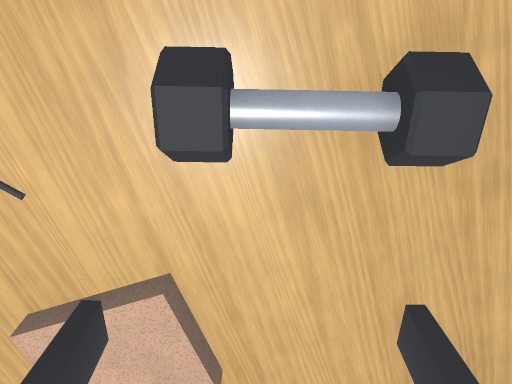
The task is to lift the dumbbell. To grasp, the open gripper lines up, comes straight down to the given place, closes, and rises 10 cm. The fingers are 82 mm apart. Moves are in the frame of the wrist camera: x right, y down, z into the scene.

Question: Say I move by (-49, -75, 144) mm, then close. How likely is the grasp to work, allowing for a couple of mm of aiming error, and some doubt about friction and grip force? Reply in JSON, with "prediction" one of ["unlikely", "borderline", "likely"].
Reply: {"prediction": "borderline"}
